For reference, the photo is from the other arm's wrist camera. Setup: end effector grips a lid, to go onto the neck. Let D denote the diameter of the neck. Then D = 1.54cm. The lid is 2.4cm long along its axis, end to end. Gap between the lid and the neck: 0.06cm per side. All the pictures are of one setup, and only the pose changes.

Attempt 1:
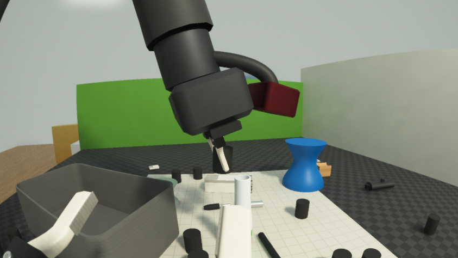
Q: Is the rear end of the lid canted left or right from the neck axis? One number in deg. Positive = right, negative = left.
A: 3
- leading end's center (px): (222, 171)

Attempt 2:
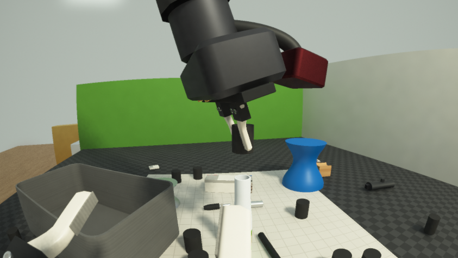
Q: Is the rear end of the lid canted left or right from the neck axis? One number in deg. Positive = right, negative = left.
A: 0
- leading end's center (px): (242, 151)

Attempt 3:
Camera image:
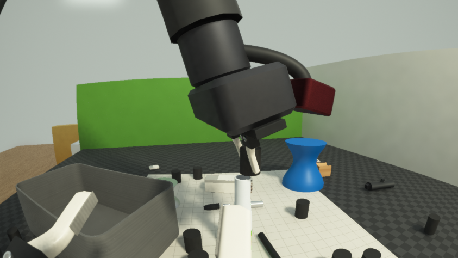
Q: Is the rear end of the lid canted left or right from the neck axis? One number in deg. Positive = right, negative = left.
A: 1
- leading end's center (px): (250, 172)

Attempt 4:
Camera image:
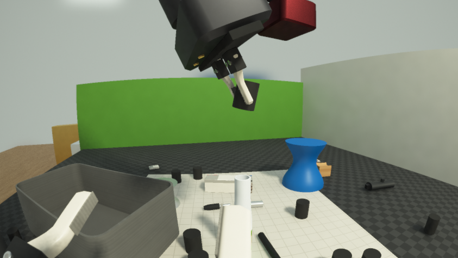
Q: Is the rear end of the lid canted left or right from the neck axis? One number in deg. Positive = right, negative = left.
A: 11
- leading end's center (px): (243, 108)

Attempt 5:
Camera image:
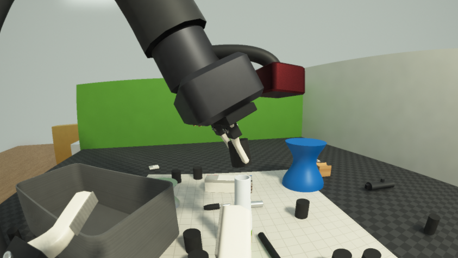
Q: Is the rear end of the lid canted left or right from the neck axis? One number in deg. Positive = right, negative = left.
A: -10
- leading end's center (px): (241, 164)

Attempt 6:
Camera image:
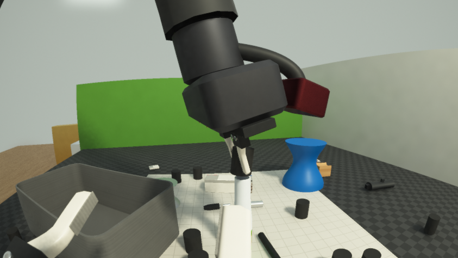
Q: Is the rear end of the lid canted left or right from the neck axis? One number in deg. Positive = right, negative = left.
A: 6
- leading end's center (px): (240, 173)
